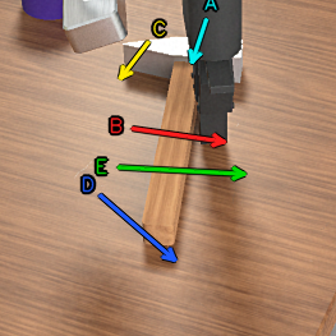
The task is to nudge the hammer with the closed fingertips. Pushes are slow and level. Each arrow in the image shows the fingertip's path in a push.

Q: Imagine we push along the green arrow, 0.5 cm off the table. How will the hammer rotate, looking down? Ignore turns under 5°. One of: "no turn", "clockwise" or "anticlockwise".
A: anticlockwise
